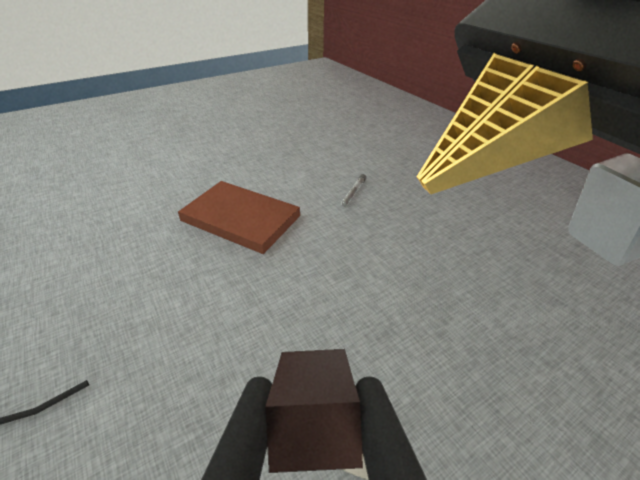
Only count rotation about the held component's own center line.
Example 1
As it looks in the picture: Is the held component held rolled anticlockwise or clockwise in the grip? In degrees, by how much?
anticlockwise, 2.9°
